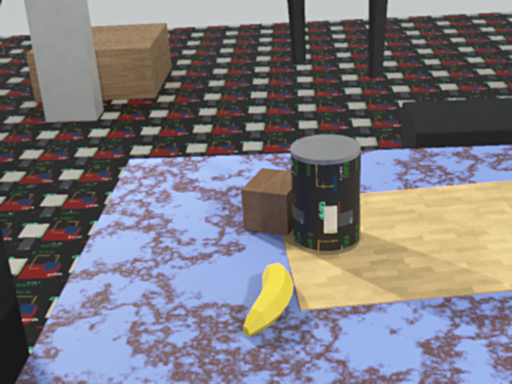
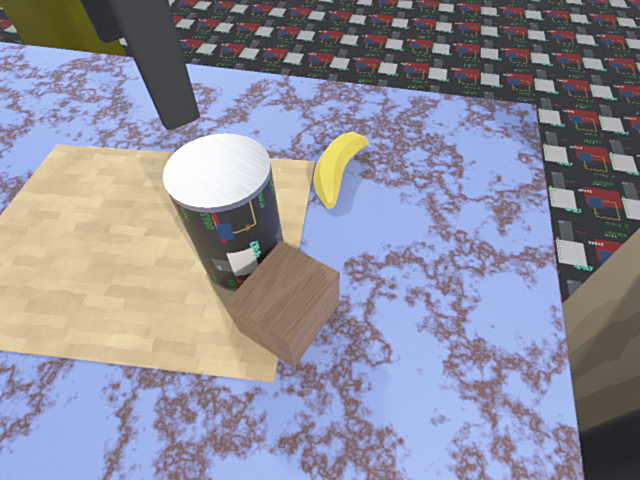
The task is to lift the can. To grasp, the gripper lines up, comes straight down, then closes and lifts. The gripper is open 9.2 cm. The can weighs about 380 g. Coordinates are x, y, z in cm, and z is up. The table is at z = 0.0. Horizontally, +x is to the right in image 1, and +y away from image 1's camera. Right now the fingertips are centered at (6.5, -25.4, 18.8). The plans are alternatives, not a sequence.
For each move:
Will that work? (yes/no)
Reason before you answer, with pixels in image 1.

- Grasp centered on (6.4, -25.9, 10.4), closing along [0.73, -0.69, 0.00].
Open fingertips: (303, 138) and (371, 156)
Their height above the table: 10.4 cm
Way in: clear.
The fingers overlap it by 0.6 cm from their tips.
Width at the pads: 6.9 cm
Once gripped, the pads press on it about 20° from head-on.
Weight: about 380 g
Center of mass: (326, 194), 1.7 cm horizontally from the middle of where it's gripped
The pads can hold that.
Answer: yes

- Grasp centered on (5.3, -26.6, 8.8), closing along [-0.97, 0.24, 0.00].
Open fingertips: (284, 162) and (369, 166)
Their height above the table: 8.8 cm
Way in: clear.
The fingers overlap it by 2.2 cm from their tips.
Width at the pads: 7.3 cm
Once gripped, the pads press on it head-on.
Weight: about 380 g
Center of mass: (326, 194), 0.6 cm horizontally from the middle of where it's gripped
The pads can hold that.
Answer: yes

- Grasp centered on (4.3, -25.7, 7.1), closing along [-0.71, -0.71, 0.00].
Open fingertips: (288, 189) and (342, 162)
Their height above the table: 7.1 cm
Way in: clear.
The fingers overlap it by 3.9 cm from their tips.
Width at the pads: 7.0 cm
Once gripped, the pads press on it about 15° from head-on.
Weight: about 380 g
Center of mass: (326, 194), 1.7 cm horizontally from the middle of where it's gripped
The pads can hold that.
Answer: yes

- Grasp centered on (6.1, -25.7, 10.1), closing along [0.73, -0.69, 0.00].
Open fingertips: (300, 140) and (368, 158)
Their height above the table: 10.1 cm
Way in: clear.
The fingers overlap it by 0.9 cm from their tips.
Width at the pads: 7.0 cm
Once gripped, the pads press on it about 20° from head-on.
Weight: about 380 g
Center of mass: (326, 194), 1.7 cm horizontally from the middle of where it's gripped
The pads can hold that.
Answer: yes
